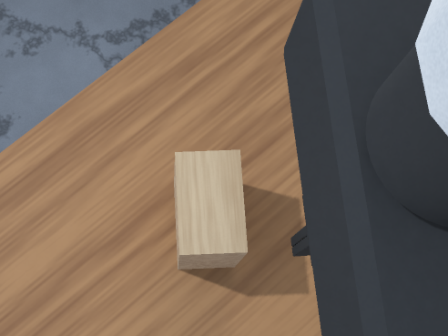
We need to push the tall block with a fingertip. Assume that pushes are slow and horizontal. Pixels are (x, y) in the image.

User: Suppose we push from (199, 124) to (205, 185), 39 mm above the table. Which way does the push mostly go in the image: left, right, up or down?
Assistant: down

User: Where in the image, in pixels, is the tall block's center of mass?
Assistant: (206, 213)

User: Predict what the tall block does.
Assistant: It slides along with almost no turn.
